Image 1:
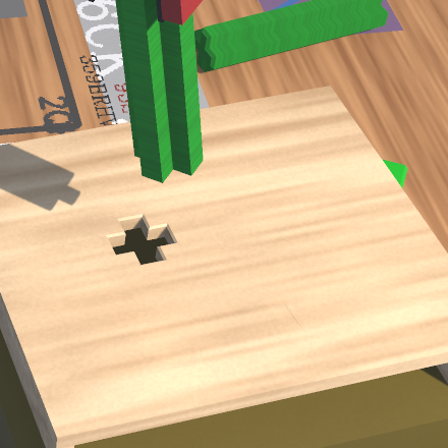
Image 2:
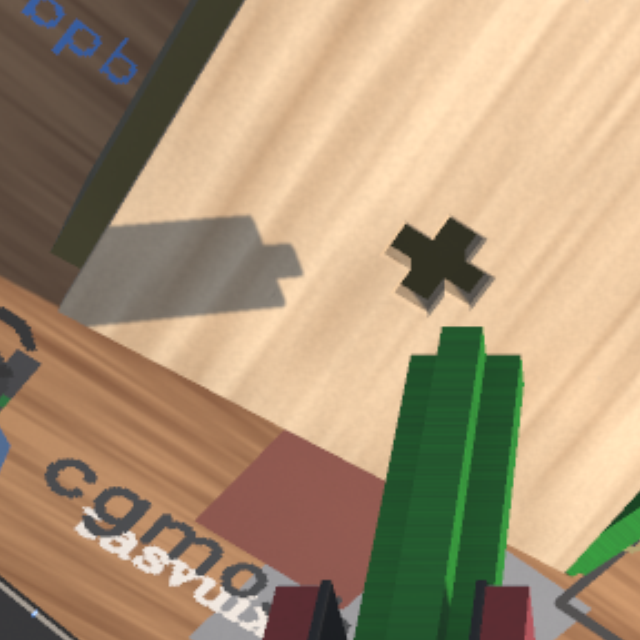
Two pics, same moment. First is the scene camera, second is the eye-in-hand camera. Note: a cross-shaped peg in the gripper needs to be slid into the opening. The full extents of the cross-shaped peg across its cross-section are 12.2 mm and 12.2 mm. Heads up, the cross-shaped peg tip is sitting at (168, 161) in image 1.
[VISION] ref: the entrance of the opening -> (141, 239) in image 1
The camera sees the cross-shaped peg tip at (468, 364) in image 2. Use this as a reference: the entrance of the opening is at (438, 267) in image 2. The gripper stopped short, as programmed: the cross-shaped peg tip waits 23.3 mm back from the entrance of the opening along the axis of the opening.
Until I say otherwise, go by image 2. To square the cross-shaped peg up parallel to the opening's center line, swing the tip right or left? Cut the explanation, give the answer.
Left
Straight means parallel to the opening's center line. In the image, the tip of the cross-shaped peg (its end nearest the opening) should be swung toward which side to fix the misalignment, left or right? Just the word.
left
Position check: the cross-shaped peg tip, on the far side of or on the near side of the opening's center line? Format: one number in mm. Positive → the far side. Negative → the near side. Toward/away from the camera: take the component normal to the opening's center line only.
0
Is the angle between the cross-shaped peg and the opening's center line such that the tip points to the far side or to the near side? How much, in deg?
Near side, 9°
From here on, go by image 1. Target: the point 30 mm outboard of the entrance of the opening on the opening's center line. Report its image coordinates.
(157, 126)
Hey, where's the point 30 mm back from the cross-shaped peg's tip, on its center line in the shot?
(157, 39)
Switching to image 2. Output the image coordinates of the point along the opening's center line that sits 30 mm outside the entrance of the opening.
(437, 396)
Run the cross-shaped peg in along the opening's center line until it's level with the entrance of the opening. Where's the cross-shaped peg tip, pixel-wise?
(466, 267)
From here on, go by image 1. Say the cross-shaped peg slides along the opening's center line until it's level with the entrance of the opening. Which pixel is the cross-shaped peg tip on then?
(155, 247)
